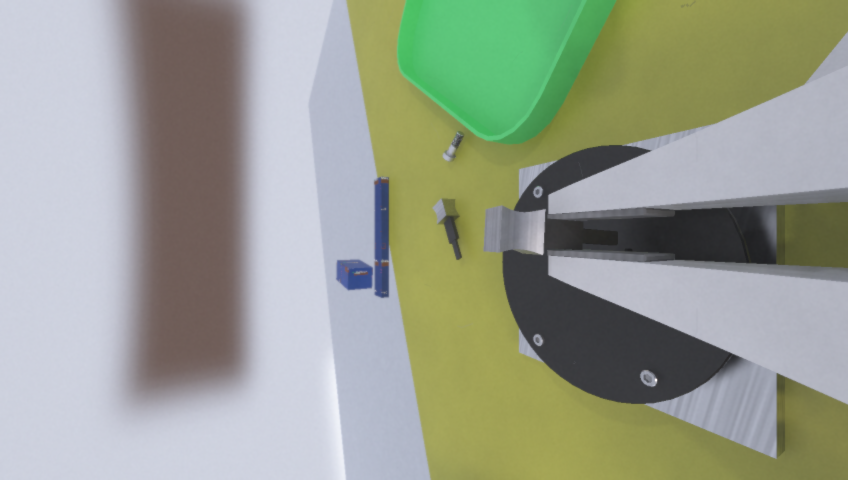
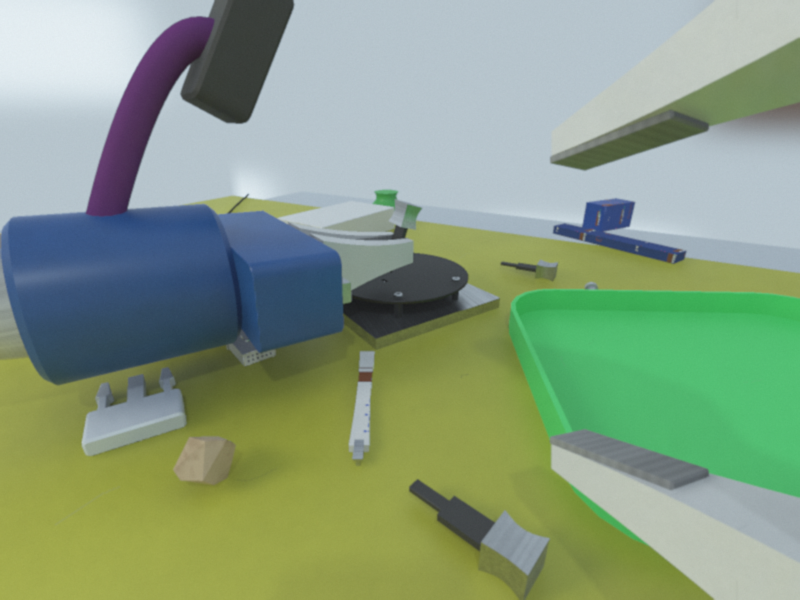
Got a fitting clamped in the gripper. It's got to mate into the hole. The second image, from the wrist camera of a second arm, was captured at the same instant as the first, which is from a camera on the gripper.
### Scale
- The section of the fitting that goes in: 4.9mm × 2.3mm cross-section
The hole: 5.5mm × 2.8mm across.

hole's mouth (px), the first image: (628, 256)
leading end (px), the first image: (615, 238)
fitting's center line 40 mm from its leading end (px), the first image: (507, 230)
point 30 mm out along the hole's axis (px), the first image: (574, 259)
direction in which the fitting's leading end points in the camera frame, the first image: [0.98, 0.06, 0.21]
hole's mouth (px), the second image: (384, 280)
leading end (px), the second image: (388, 271)
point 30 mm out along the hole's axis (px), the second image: (383, 237)
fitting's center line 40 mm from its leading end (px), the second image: (406, 211)
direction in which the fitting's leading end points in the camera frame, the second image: [-0.28, 0.92, 0.28]
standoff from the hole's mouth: 8.8 mm
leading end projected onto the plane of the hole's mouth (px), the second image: (389, 283)
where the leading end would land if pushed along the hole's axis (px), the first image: (630, 238)
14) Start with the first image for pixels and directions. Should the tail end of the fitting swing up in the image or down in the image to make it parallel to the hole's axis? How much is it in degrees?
down, 5 degrees
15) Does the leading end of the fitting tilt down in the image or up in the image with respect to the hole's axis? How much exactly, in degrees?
down, 5 degrees
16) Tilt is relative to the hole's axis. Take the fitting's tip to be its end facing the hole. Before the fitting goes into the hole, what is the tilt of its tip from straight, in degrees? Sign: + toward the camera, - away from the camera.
+17°
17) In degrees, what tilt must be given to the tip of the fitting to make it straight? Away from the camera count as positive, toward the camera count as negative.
+17°
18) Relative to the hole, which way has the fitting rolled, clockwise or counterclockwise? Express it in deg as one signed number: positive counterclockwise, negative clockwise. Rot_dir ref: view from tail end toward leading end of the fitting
0
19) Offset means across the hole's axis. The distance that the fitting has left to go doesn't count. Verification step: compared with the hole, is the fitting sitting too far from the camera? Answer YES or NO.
NO
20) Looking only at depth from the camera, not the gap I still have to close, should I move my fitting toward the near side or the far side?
Toward the far side.
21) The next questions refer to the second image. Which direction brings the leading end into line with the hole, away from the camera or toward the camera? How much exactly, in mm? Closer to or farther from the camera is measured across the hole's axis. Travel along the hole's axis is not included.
away, 5.6 mm
